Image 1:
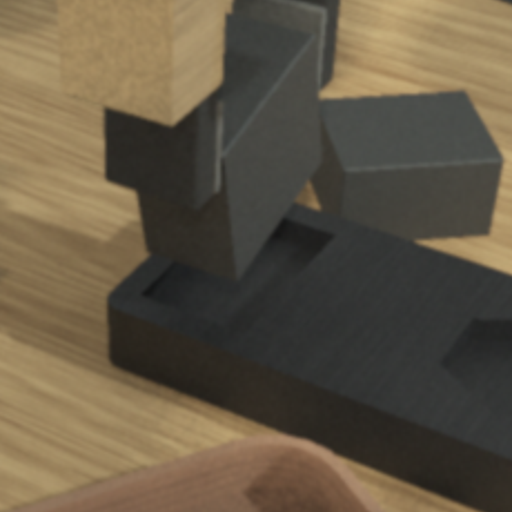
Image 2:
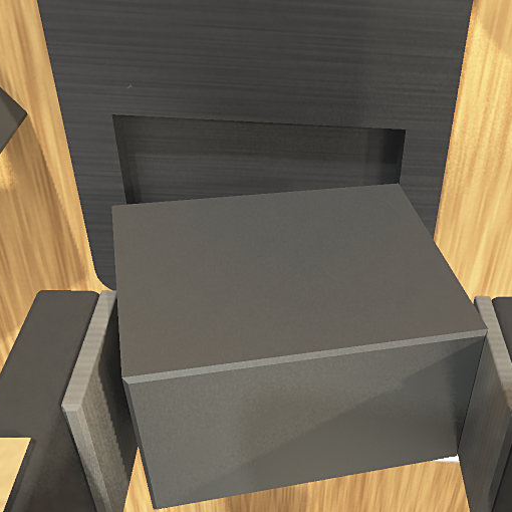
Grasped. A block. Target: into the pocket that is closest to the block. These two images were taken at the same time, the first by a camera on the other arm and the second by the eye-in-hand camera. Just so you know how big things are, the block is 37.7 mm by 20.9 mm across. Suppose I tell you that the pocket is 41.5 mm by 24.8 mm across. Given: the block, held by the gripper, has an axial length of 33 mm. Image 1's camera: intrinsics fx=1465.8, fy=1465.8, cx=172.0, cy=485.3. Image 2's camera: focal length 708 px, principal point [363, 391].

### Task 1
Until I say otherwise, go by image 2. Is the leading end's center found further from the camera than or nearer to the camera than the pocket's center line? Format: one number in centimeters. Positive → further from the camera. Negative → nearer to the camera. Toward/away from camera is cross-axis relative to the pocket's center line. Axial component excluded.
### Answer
+0.15
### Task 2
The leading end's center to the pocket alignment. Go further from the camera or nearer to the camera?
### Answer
Nearer
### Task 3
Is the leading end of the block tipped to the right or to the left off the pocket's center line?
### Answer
Left
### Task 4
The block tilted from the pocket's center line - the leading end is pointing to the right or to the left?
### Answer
Left
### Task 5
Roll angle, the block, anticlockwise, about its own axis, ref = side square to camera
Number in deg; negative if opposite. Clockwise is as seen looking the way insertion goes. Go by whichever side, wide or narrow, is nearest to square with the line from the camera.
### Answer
-12.7
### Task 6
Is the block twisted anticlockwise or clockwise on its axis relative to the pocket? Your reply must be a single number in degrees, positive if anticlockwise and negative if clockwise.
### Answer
+0.9
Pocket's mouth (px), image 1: [240, 264]
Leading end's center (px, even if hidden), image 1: [235, 207]
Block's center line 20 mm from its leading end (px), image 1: [227, 132]
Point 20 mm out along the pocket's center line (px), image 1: [245, 182]
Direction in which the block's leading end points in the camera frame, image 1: [0.11, 0.59, 0.80]
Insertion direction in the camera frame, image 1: [-0.01, 0.72, 0.69]
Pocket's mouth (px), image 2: [263, 201]
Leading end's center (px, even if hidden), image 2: [263, 259]
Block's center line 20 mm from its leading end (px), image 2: [292, 350]
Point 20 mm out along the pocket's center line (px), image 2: [257, 274]
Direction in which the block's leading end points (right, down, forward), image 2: [-0.27, -0.69, 0.67]
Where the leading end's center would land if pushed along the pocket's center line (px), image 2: [267, 210]
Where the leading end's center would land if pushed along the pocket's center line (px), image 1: [232, 263]
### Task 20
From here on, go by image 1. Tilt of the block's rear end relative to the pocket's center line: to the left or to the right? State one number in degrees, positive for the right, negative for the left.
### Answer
-6.7
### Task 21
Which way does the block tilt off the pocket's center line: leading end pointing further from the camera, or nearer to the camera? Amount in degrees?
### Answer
10.3 degrees further
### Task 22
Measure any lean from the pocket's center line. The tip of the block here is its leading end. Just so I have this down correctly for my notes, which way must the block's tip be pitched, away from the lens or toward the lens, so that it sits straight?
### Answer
Toward
